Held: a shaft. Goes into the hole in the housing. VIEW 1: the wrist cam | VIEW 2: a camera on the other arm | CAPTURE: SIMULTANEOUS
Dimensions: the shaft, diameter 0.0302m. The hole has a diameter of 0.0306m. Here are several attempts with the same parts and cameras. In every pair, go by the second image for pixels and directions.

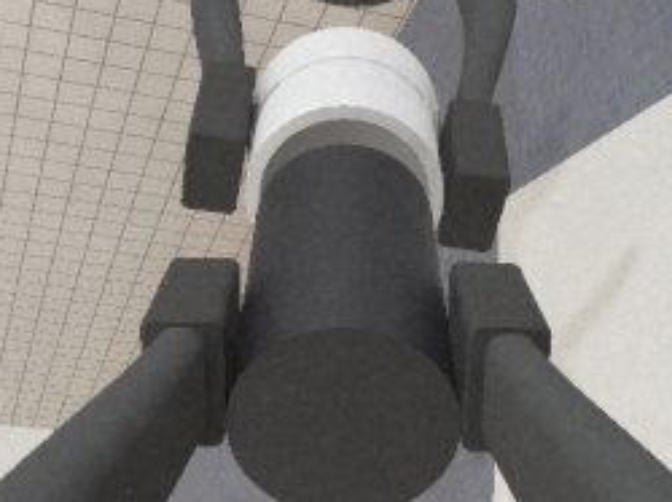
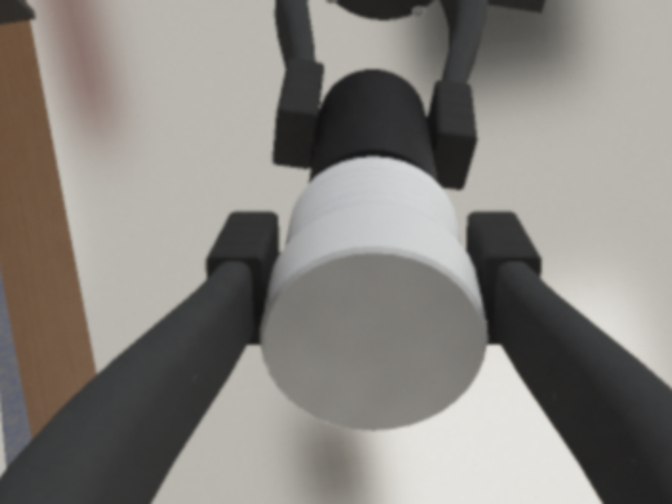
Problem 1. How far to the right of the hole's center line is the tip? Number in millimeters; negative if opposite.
0
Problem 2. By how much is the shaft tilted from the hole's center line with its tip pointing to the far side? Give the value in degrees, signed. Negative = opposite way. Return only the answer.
0.0
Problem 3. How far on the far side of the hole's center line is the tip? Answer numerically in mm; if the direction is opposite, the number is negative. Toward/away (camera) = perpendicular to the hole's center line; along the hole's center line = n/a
0
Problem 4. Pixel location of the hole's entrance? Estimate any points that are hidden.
[373, 235]
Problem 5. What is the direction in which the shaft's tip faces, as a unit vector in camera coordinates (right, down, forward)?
[0.00, 0.49, -0.87]

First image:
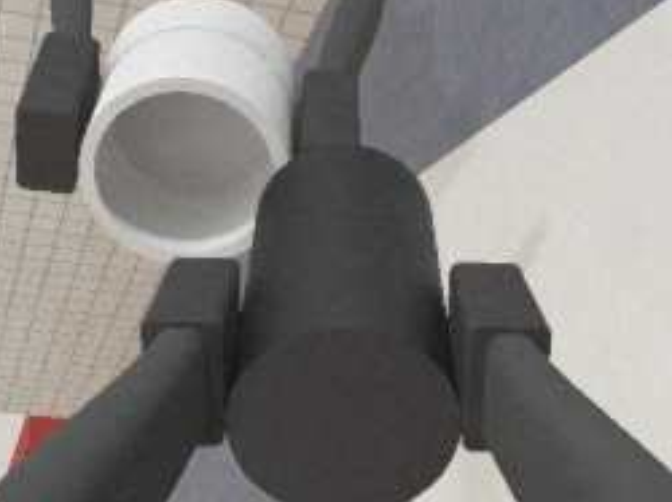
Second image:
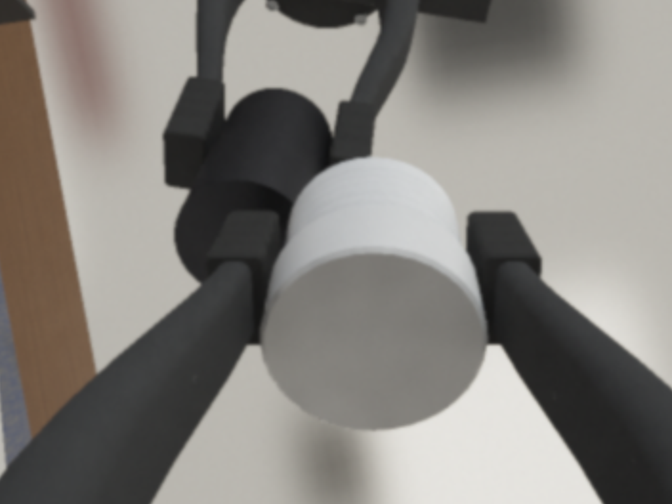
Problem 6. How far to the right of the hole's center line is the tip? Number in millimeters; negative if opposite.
-27
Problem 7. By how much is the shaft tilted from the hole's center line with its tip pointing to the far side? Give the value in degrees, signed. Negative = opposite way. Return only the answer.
1.2
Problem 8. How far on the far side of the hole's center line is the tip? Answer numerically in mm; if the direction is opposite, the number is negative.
8
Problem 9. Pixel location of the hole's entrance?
[373, 235]
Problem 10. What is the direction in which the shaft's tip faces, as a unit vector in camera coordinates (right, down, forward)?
[-0.04, 0.50, -0.86]

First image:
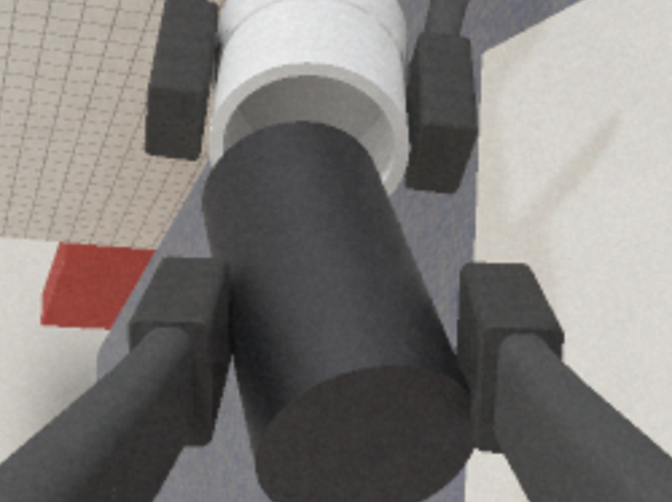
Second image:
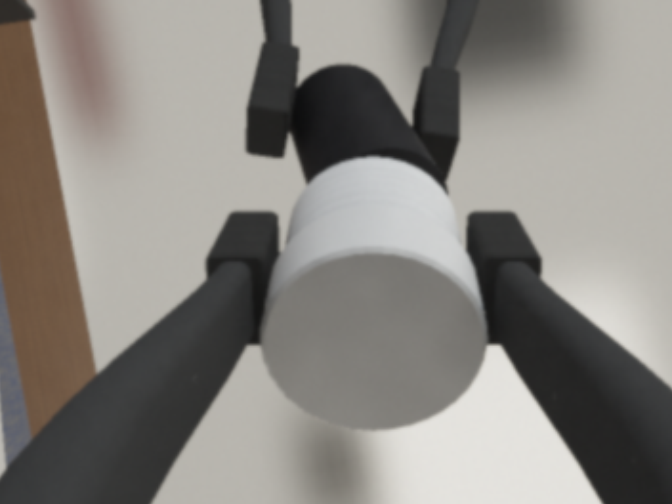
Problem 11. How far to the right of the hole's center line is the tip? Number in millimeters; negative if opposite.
3
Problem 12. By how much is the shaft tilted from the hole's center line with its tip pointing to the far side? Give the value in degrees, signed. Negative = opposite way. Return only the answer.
2.1
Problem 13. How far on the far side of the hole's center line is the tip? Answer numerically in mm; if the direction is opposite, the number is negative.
1
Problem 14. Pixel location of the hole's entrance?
[373, 235]
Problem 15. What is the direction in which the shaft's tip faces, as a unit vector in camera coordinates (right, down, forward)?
[0.20, 0.51, -0.84]

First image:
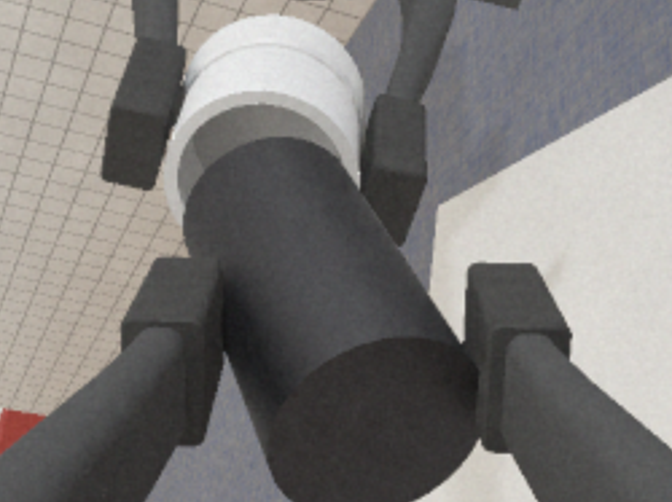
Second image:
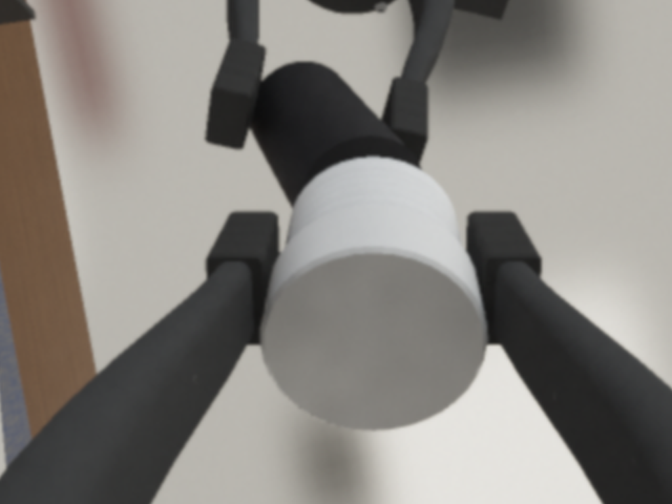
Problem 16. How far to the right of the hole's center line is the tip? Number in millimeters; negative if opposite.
-2
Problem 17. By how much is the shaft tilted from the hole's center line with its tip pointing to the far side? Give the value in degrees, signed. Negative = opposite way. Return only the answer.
0.4
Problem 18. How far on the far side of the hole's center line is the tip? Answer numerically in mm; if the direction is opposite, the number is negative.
-1
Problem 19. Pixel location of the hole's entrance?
[373, 235]
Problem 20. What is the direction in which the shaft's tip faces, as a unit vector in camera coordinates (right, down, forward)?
[0.31, 0.47, -0.83]
